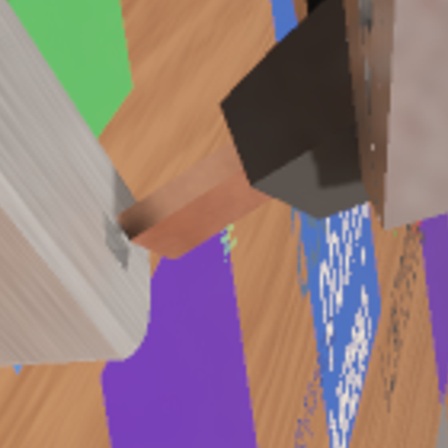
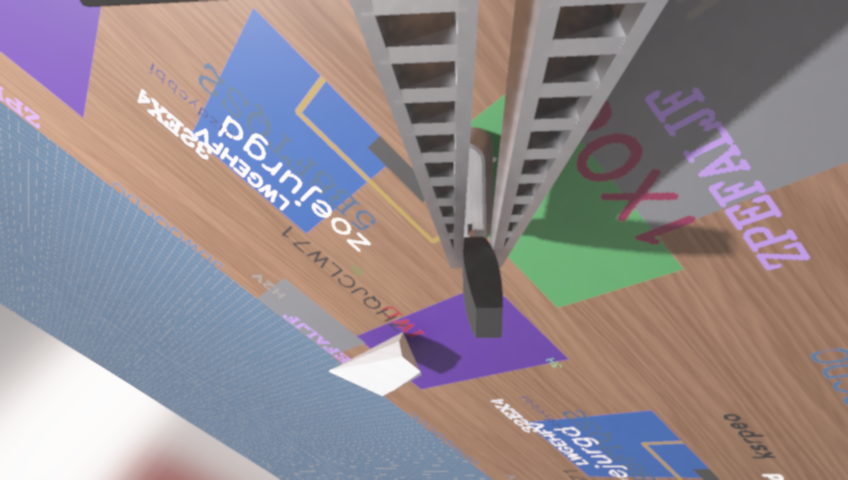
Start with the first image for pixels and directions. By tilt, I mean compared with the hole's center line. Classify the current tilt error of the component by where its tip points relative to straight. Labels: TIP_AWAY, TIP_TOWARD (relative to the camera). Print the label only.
TIP_AWAY
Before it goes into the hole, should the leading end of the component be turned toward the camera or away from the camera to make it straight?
toward
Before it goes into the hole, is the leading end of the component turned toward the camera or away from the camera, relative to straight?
away
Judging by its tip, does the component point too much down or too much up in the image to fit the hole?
down
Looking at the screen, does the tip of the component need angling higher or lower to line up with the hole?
Higher
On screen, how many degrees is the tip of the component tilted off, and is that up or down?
26°, down
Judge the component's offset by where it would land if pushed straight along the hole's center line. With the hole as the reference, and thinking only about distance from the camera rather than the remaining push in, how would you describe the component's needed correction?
Closer to the camera
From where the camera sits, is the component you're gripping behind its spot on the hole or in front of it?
Behind
